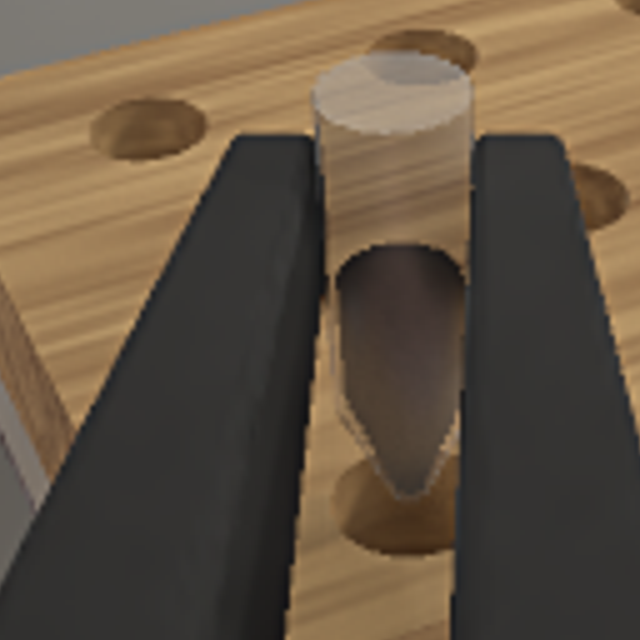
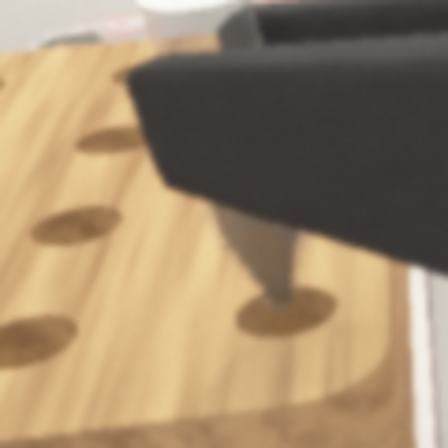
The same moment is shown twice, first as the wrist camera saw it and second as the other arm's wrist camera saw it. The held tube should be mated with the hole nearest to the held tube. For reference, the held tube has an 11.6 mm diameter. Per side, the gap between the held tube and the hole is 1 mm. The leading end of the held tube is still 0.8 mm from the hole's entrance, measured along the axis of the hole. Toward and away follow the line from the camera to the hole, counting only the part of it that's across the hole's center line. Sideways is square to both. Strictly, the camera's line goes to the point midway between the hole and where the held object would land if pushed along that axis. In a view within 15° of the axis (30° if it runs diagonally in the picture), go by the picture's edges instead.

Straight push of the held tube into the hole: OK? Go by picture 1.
Yes. It's lined up and straight, so guide it straight in.

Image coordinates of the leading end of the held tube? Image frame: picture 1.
(409, 491)

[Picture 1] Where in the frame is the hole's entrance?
(411, 500)

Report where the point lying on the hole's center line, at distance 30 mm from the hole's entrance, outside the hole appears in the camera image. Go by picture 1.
(397, 202)

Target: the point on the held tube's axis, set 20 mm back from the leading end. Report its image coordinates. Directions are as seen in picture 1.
(401, 300)

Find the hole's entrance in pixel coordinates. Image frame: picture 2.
(286, 311)

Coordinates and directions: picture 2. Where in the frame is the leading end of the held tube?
(282, 305)

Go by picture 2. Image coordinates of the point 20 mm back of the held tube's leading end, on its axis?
(240, 159)

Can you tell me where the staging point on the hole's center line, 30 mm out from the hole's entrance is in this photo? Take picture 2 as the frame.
(219, 81)

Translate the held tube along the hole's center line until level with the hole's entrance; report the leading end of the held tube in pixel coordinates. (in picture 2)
(284, 311)

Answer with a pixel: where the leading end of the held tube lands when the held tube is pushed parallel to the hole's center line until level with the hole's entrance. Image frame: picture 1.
(410, 498)
